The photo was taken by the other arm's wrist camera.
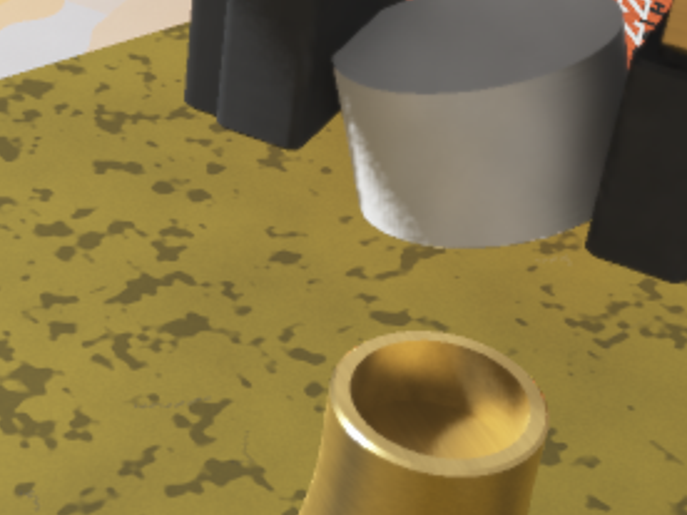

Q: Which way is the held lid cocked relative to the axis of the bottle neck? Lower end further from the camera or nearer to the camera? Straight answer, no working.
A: nearer
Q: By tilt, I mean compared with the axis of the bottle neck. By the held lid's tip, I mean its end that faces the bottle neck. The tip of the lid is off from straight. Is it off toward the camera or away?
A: toward
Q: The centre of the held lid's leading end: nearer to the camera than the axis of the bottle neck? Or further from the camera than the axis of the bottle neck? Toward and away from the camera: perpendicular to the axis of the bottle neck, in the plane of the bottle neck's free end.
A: further
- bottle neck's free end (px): (439, 396)
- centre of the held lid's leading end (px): (496, 181)
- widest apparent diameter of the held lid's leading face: 281 px
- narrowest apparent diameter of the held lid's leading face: 123 px
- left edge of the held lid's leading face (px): (361, 191)
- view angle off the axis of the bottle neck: 51°
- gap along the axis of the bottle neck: 26.0 mm
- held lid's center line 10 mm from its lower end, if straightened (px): (513, 96)
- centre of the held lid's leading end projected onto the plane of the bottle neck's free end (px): (455, 377)
